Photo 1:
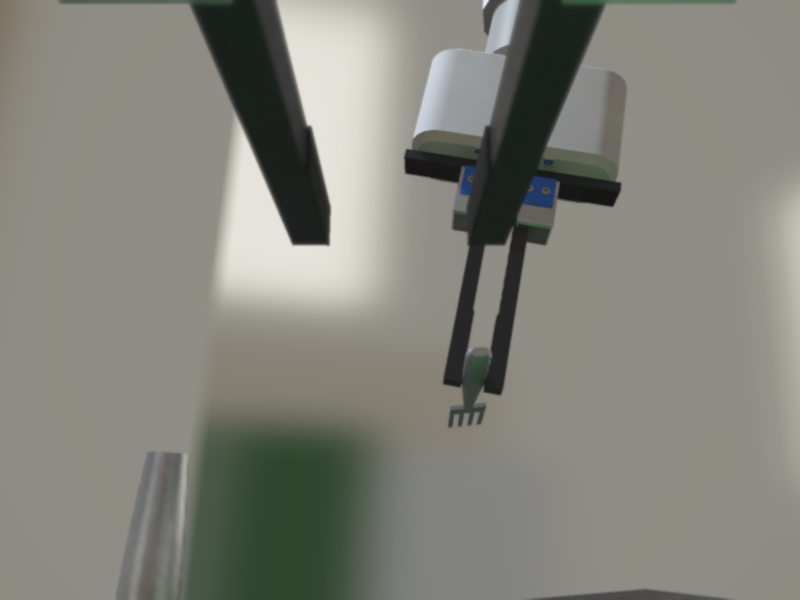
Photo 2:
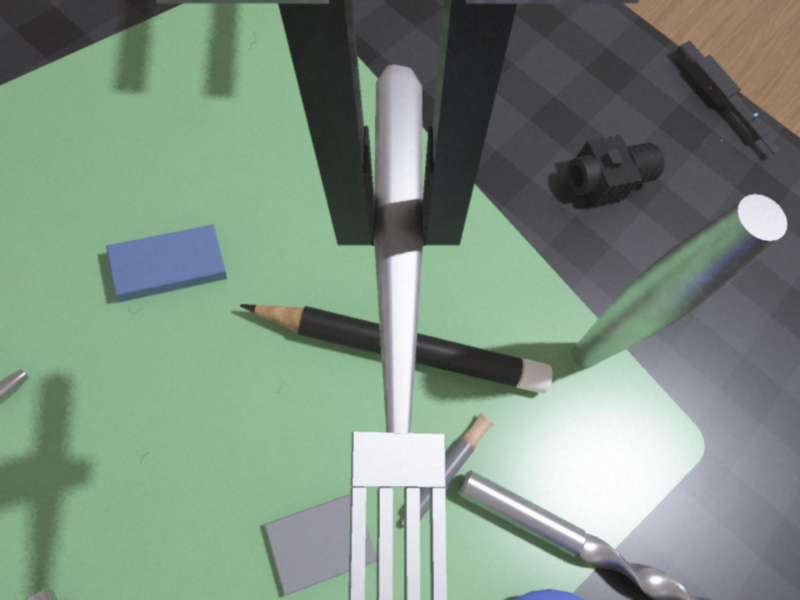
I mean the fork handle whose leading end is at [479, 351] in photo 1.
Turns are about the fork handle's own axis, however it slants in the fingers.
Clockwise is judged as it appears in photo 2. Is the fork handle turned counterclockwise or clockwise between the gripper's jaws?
clockwise
